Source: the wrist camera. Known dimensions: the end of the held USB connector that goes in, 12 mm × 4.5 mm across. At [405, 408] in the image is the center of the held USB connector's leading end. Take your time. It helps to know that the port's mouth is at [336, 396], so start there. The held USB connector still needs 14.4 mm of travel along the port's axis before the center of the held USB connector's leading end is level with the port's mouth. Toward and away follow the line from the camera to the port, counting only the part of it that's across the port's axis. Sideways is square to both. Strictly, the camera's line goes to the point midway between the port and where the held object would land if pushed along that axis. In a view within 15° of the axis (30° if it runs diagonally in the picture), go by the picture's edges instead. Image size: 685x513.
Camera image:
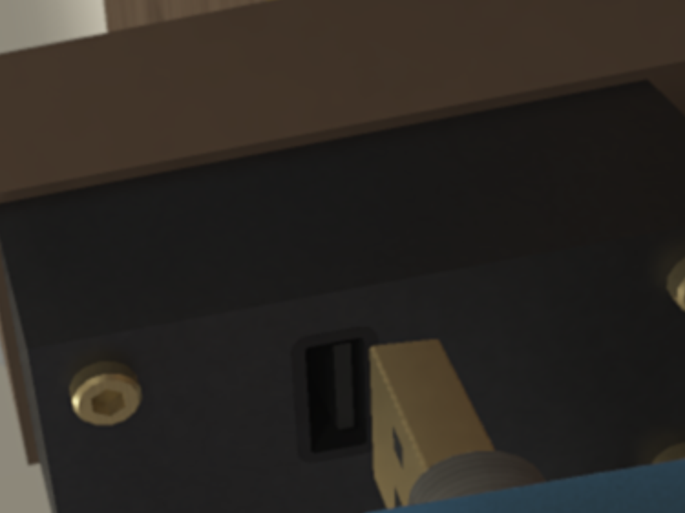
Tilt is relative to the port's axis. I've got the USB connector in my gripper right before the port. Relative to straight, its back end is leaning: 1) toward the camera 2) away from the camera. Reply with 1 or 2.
1

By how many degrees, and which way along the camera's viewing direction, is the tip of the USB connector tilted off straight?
4° away from the camera

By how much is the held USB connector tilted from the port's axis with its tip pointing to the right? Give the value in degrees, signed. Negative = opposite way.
4

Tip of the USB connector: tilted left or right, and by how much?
Right by 4°

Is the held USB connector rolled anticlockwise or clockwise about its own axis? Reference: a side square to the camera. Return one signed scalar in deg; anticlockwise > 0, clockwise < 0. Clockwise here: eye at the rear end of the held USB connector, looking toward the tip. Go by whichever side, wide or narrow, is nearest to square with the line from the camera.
-17

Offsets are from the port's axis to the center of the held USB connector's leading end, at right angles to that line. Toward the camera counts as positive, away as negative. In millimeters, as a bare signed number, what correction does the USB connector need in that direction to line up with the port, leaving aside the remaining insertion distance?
-13.9

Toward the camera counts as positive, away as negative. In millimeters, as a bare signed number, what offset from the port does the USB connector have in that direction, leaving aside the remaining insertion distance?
13.9

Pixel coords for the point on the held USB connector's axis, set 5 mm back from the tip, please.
[431, 466]

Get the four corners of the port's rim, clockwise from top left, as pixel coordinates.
[304, 347], [363, 336], [367, 443], [310, 453]

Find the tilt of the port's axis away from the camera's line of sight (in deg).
50°

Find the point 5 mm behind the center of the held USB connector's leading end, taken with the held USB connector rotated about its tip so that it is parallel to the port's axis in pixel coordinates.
[437, 467]

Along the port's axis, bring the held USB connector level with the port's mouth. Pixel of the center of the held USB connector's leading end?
[326, 262]
